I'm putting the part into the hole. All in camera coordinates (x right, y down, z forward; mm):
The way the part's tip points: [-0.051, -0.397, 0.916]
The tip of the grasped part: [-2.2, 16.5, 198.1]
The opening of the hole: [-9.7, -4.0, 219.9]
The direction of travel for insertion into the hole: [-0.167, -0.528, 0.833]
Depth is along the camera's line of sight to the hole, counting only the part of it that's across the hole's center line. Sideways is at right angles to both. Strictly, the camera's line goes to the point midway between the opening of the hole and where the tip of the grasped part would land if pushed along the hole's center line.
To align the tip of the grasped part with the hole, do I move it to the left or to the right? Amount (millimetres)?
Left, 1.3 mm

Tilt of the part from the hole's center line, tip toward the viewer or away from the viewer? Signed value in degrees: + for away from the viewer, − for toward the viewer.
10.1

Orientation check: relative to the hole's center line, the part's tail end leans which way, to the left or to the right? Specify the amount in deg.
Left, 4.7°

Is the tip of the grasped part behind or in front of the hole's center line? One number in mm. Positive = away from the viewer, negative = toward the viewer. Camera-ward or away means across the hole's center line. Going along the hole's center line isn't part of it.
6.0
